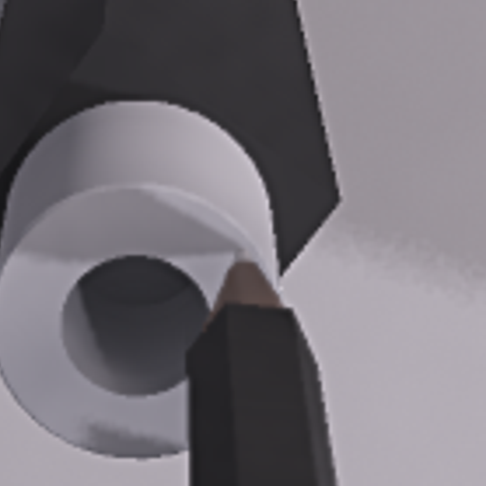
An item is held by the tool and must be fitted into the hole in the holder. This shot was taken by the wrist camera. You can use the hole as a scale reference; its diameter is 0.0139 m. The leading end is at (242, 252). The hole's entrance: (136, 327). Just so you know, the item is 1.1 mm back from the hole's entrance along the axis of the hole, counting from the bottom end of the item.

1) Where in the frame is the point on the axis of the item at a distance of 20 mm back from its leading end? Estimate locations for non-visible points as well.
(250, 338)
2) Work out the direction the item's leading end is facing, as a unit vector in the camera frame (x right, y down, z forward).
[-0.04, -0.48, 0.88]
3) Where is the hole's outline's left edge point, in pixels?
(60, 329)
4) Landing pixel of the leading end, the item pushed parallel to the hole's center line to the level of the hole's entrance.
(241, 248)
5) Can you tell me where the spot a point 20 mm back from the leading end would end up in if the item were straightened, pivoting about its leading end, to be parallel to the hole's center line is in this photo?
(250, 338)
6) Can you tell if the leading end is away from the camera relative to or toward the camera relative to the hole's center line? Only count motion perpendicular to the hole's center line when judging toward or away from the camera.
Toward
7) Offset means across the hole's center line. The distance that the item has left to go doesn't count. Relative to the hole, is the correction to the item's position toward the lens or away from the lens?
Away from the lens
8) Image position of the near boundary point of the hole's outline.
(133, 255)
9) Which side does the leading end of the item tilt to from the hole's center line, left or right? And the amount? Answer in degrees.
0°
